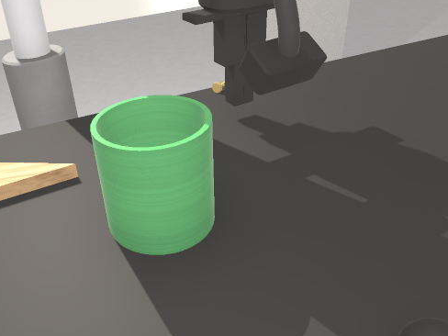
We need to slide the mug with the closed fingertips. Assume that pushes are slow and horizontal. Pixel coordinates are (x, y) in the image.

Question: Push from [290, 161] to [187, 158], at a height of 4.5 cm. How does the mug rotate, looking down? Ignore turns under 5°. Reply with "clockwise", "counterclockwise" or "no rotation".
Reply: no rotation
